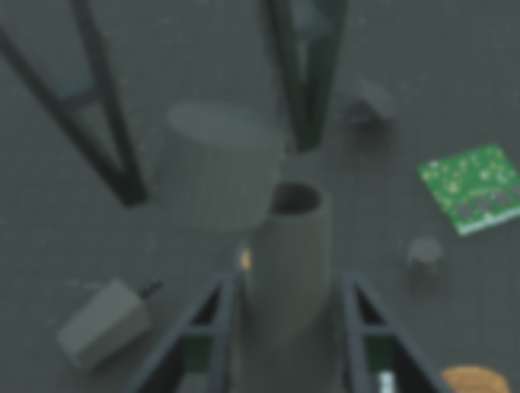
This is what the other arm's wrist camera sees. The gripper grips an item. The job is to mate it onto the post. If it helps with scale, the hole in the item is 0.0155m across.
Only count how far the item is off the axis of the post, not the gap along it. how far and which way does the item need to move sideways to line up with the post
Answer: 13.1 mm right
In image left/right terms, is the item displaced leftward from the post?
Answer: Yes
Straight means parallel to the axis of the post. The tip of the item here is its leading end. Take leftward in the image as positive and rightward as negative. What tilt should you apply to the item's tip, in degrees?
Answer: -13°
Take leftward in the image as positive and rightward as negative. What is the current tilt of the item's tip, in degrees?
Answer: 13°
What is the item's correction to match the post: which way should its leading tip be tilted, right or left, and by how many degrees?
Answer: Right, 13 degrees
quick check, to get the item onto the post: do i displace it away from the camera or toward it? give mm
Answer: away from the camera, 6.9 mm
